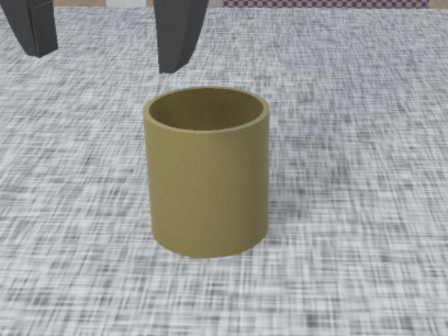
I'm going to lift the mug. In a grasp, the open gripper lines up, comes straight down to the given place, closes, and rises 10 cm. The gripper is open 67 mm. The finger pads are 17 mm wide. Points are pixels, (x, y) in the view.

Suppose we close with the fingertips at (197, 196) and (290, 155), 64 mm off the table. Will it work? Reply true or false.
false
